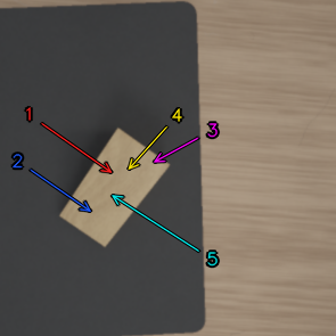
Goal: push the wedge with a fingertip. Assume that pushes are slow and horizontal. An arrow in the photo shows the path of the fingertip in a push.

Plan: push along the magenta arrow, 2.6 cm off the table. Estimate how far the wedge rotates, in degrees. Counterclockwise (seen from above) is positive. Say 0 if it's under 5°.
0
